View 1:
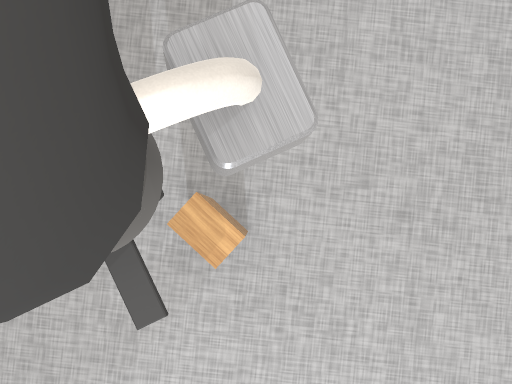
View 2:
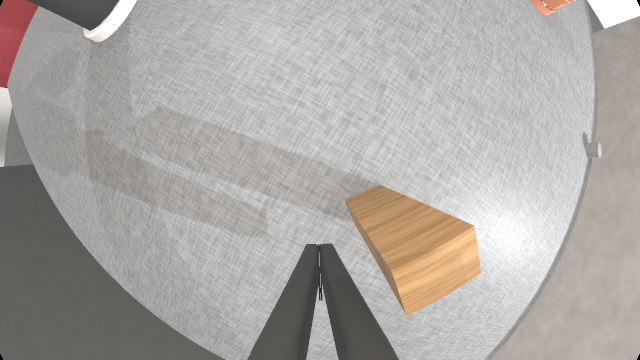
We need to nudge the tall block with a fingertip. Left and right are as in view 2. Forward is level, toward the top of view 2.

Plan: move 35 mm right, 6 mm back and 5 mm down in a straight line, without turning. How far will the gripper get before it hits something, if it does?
All the way
